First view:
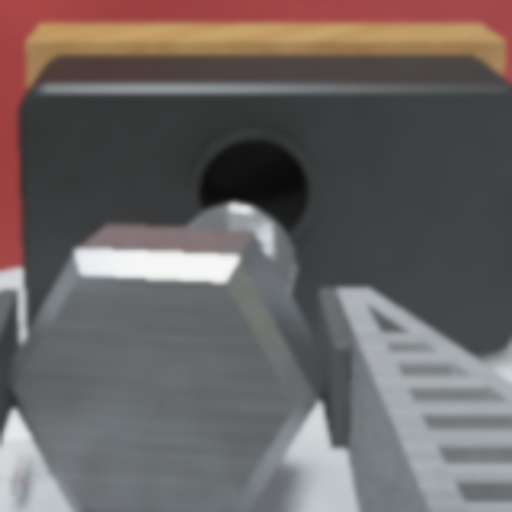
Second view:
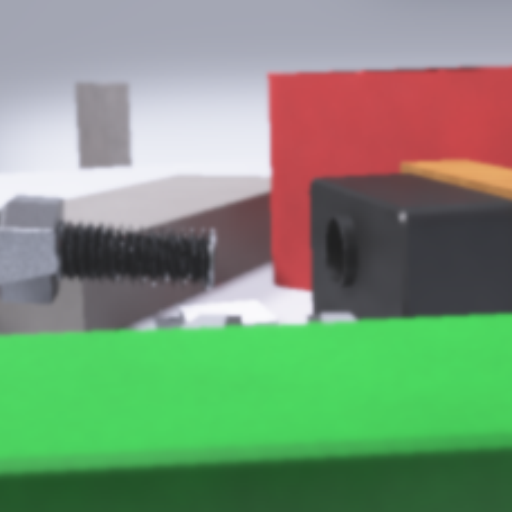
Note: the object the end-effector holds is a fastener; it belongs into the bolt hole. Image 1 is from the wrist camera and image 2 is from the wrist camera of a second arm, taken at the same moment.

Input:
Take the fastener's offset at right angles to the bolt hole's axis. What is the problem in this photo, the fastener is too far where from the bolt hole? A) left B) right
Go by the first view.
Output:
A

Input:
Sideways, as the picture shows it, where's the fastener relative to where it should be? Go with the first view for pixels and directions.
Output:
Too far left

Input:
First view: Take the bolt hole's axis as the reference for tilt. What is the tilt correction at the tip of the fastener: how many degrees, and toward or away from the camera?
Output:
7.1° toward the camera

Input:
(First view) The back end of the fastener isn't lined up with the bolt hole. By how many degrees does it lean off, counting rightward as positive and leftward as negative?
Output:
-8.8°
